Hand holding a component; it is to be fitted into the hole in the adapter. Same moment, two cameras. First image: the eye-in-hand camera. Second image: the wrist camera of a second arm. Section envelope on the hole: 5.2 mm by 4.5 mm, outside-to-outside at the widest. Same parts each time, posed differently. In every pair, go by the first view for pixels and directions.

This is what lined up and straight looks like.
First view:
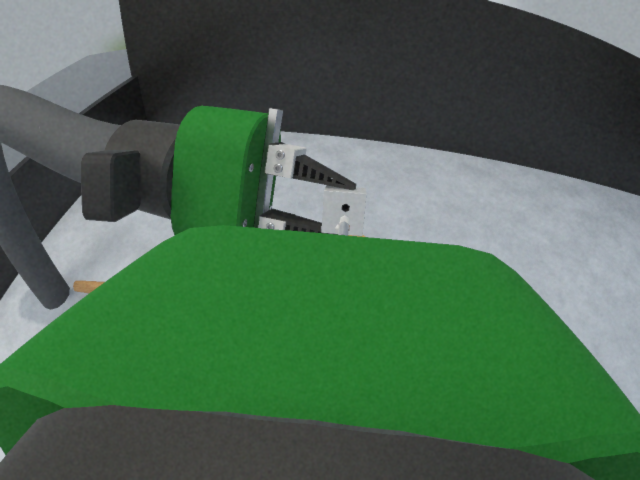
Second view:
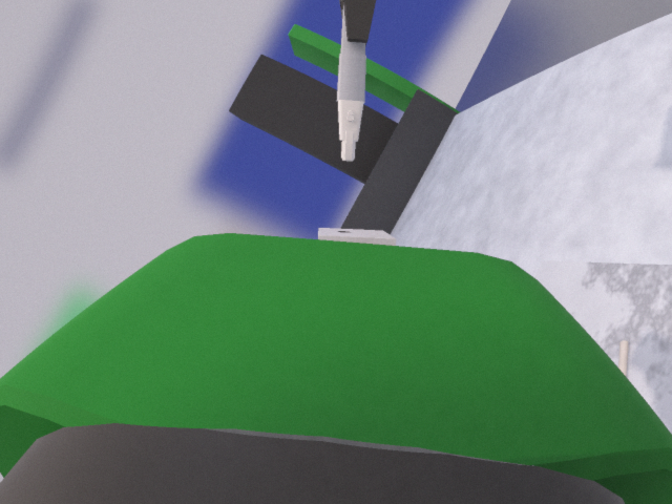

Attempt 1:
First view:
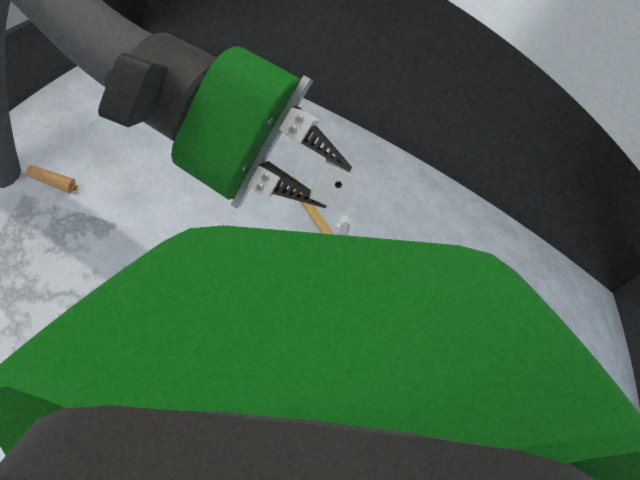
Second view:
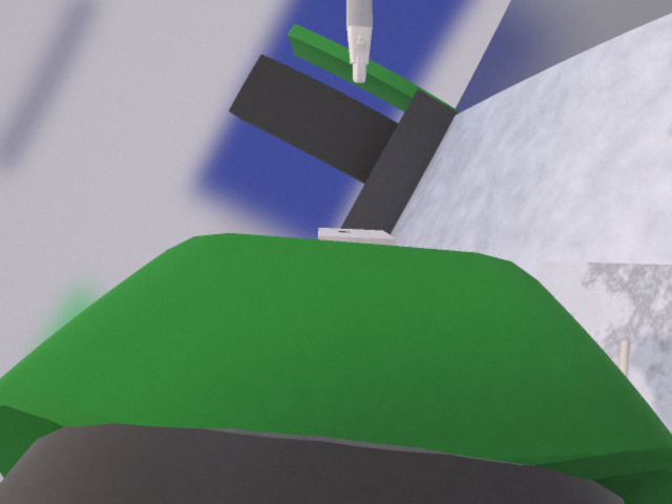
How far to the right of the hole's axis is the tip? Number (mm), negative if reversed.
0.1

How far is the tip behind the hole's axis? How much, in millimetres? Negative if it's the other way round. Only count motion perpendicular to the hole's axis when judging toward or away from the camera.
3.6
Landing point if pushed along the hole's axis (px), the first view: (339, 190)

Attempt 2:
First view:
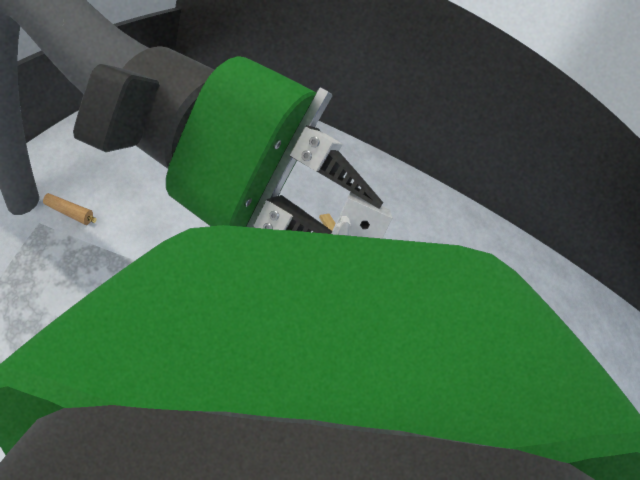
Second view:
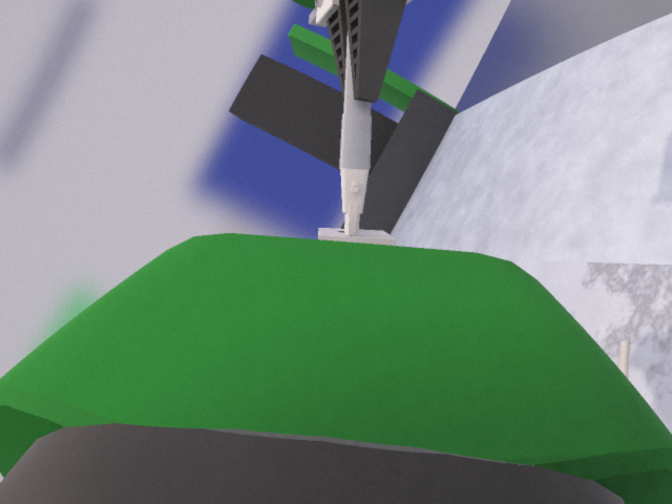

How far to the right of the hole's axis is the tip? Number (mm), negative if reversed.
-10.2

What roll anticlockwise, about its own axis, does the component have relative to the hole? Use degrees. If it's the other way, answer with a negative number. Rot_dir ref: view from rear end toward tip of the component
-1

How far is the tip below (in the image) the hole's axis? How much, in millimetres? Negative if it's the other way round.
-2.5
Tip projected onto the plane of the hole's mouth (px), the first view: (344, 219)

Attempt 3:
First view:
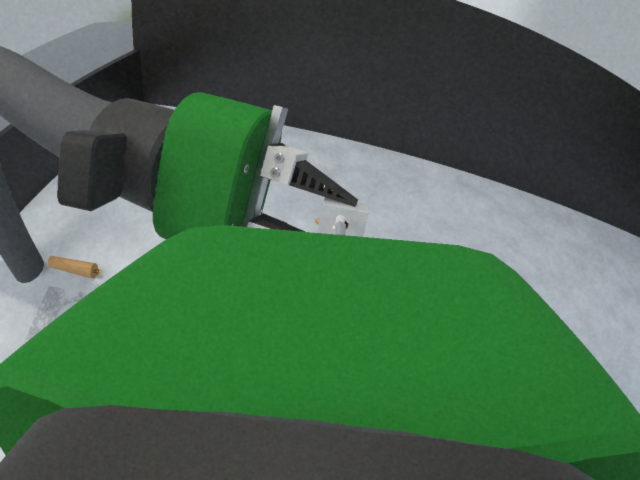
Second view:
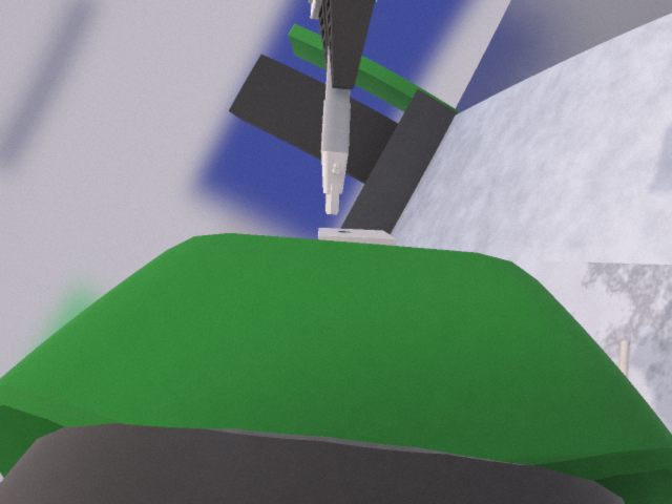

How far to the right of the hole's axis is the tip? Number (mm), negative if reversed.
-2.0

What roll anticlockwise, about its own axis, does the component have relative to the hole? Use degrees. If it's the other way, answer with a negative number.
16

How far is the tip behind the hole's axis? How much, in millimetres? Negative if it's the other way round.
-5.0
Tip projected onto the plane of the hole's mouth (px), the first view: (340, 215)
